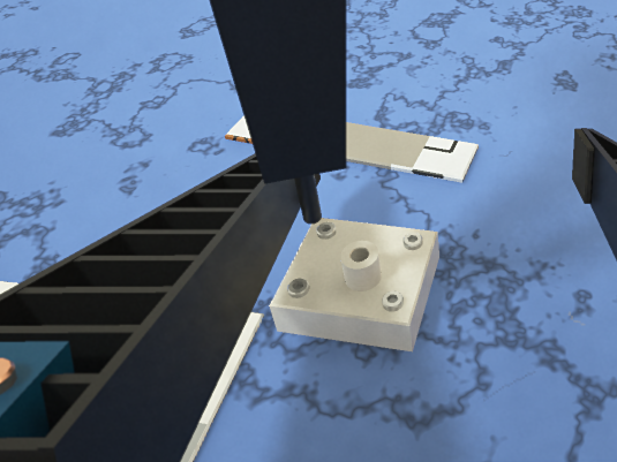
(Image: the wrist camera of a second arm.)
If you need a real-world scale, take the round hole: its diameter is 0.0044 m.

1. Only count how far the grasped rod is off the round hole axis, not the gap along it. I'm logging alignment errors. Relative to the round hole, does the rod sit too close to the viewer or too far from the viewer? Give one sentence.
It sits too close to the viewer.

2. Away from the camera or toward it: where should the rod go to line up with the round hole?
Away from it

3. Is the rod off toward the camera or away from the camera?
toward the camera

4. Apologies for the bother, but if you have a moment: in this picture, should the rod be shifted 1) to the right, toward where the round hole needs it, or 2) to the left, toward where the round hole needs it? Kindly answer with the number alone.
1

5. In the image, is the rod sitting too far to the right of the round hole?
No

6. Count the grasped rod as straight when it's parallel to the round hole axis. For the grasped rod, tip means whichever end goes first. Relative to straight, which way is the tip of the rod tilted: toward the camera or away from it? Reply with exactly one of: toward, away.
away
